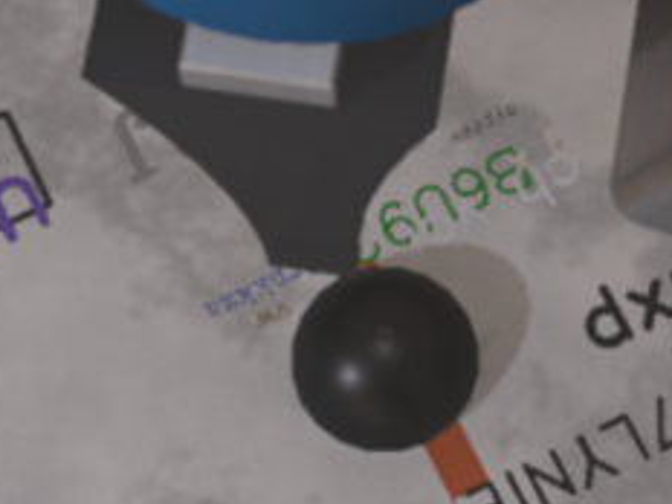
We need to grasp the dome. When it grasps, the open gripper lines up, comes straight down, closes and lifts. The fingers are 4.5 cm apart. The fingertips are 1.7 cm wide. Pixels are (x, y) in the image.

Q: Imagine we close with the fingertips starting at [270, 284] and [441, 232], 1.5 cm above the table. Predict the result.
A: It slips out as the fingers close.
